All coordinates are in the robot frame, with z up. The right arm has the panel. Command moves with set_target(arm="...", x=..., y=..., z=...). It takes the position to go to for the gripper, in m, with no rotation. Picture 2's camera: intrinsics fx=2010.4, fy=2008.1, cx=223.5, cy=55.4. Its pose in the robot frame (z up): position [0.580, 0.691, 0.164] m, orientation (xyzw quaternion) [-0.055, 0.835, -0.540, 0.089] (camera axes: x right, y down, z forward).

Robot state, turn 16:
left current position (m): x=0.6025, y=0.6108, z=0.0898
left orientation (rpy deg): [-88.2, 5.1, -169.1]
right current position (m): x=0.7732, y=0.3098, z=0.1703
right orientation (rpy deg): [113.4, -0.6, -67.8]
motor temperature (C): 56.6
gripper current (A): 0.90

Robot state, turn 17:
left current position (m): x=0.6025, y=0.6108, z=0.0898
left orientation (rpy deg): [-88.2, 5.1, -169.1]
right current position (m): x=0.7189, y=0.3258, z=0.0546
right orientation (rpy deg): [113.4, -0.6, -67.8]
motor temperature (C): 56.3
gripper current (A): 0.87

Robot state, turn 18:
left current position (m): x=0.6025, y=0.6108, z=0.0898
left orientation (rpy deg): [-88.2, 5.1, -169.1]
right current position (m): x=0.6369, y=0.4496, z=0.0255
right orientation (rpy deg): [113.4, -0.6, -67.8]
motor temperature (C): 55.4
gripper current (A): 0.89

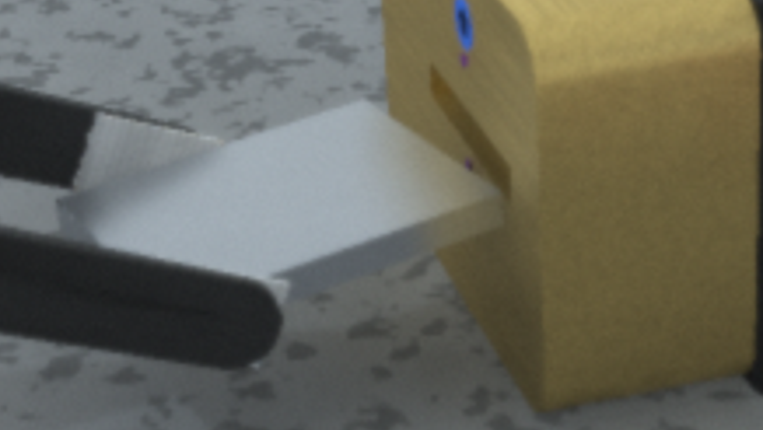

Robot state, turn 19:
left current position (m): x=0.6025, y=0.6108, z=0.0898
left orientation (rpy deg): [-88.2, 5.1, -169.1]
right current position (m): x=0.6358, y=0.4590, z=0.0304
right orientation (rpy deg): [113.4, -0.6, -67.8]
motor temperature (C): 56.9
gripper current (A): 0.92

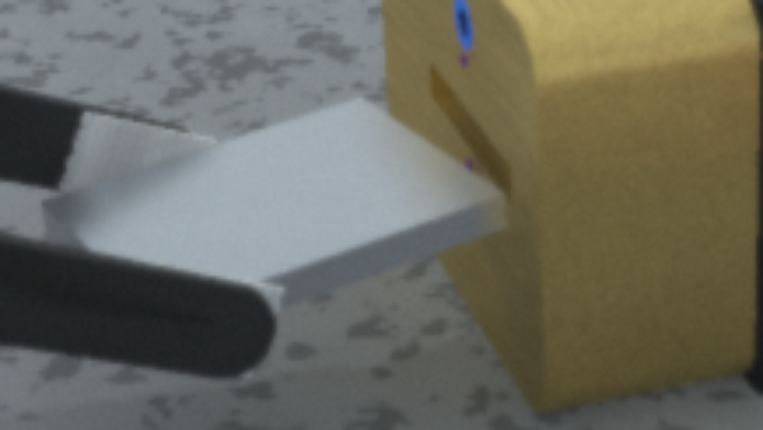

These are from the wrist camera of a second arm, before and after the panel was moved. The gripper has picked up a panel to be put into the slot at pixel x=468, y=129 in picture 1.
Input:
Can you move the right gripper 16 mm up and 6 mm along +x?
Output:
set_target(arm="right", x=0.6418, y=0.4590, z=0.0464)
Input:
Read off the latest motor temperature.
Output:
56.9 C
